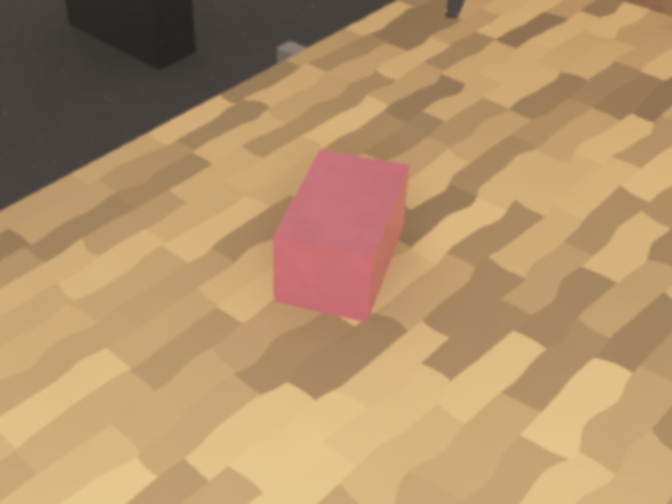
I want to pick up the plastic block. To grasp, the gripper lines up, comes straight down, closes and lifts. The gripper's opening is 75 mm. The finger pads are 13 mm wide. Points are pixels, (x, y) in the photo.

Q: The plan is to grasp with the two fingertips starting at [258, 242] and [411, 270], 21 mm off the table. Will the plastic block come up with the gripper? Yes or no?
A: Yes
